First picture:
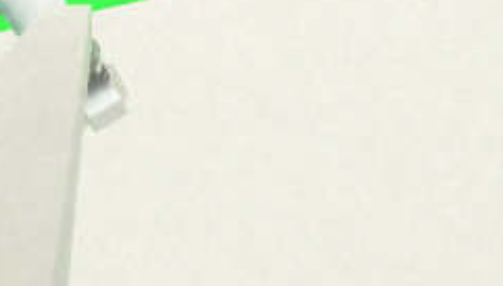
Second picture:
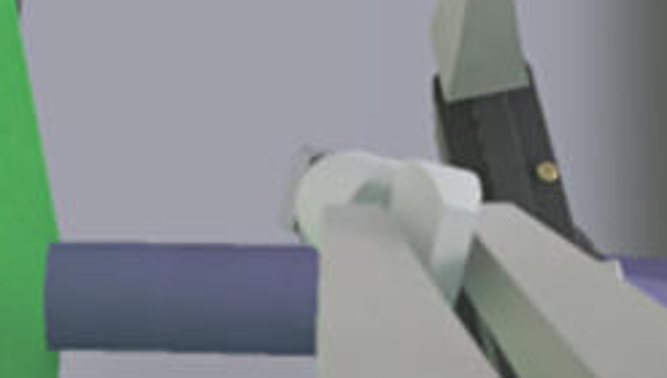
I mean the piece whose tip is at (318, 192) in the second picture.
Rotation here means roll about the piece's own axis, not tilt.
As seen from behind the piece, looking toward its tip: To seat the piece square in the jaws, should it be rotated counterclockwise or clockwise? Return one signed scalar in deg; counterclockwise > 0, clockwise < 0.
14
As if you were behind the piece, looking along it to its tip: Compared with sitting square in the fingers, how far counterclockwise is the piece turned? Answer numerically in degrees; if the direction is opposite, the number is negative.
-14
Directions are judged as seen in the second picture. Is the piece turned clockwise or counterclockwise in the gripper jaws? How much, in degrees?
Clockwise, 14°
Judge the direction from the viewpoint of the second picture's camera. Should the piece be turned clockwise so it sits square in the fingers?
No
